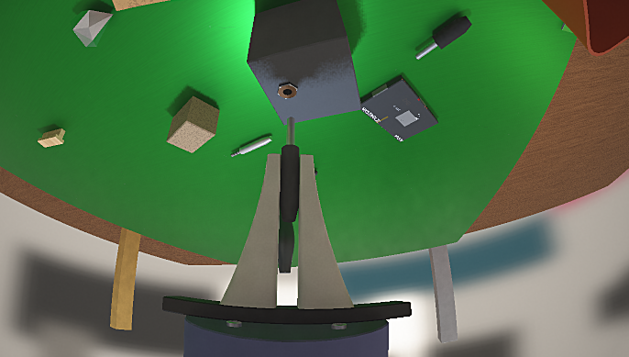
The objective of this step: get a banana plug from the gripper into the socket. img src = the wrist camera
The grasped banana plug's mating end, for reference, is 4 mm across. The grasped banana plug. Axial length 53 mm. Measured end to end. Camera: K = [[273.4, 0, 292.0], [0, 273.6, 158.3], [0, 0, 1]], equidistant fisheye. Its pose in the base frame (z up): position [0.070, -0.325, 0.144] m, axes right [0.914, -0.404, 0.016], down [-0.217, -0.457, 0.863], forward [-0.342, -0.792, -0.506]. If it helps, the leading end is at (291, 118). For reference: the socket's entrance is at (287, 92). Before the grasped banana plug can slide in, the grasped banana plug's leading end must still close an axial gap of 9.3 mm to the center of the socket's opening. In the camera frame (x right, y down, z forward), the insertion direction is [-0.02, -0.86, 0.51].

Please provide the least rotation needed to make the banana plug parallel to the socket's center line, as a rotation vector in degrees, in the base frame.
[-1, 2, 0]
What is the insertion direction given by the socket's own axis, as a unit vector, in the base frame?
[0.00, 0.00, -1.00]
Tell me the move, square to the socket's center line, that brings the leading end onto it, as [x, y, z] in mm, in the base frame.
[2.5, 9.7, 0.0]
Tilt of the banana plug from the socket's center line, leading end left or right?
right
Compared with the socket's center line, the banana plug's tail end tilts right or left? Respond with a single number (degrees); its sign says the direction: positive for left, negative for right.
2
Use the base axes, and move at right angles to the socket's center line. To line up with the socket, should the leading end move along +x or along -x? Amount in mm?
3 mm +x
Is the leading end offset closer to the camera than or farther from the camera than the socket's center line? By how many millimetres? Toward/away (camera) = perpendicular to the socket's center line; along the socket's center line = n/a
10 mm farther
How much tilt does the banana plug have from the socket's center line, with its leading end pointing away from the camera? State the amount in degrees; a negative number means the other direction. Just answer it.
-1
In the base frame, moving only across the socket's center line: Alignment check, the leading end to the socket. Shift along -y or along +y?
+y
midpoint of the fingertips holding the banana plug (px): (290, 158)
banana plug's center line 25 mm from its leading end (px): (290, 162)
